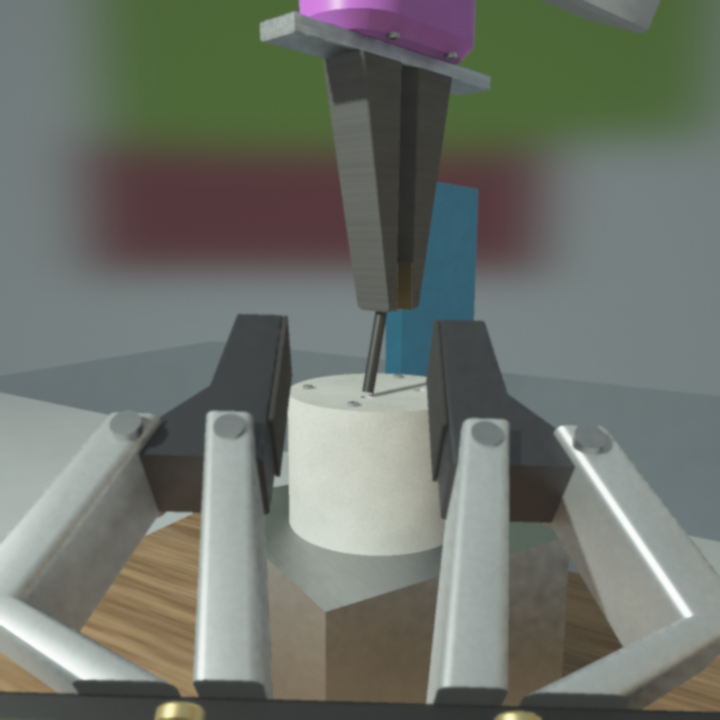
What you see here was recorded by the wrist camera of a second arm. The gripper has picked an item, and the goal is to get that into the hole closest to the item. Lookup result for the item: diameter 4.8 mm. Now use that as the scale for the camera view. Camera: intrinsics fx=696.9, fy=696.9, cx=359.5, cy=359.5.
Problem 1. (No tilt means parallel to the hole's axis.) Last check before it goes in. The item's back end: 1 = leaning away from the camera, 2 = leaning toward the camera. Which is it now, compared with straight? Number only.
1

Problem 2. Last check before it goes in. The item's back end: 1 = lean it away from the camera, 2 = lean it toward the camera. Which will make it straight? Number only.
2

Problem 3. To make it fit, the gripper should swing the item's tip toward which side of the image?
Right

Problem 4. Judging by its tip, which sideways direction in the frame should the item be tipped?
Right

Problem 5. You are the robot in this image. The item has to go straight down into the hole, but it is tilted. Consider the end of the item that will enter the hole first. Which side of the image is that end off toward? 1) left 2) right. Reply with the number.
1
